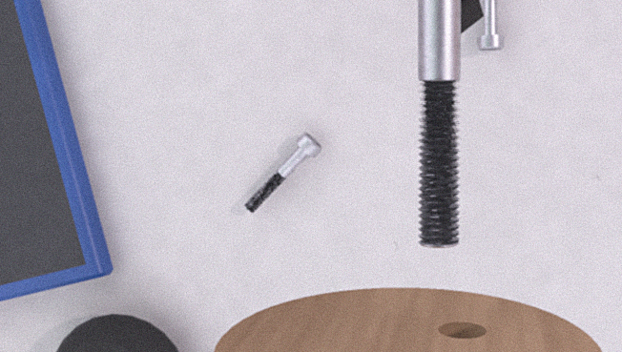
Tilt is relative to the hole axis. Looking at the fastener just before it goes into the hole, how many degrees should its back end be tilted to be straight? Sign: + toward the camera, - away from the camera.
+2.7°
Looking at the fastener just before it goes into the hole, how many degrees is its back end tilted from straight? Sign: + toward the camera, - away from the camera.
-2.7°
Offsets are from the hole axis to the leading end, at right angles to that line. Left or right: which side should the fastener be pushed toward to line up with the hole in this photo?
right
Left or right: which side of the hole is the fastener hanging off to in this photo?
left
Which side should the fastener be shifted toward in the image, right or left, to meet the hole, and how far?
Right, 2.5 mm
